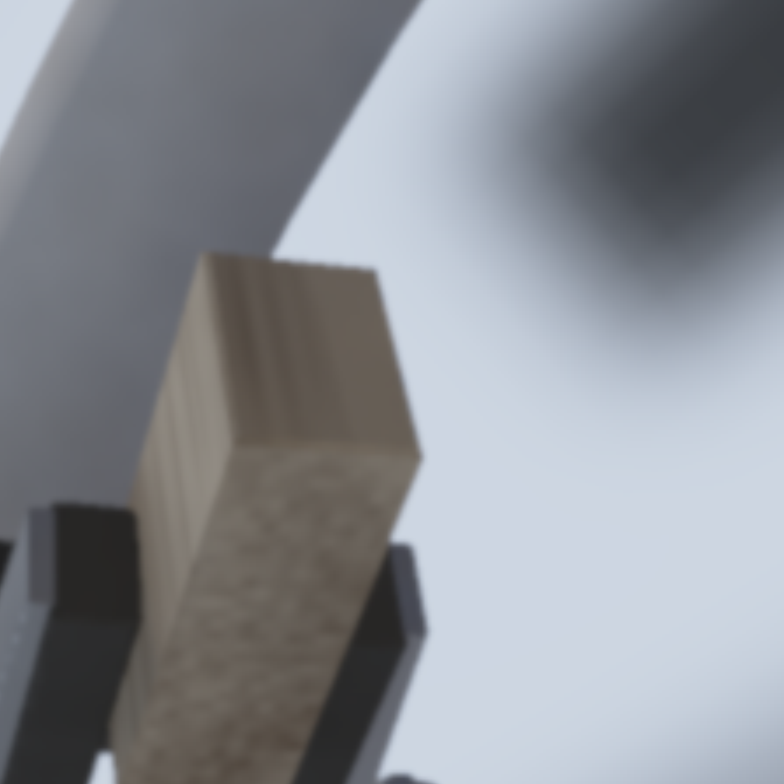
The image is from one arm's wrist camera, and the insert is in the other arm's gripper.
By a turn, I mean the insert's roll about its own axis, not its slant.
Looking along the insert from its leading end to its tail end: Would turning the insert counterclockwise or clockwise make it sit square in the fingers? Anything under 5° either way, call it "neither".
neither

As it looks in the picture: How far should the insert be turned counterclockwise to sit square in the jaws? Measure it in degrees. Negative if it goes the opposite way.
-2.7

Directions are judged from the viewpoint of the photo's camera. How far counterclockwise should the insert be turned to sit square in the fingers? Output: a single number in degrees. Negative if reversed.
-2.7

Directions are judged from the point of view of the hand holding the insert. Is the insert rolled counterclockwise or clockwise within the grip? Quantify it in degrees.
clockwise, 2.7°
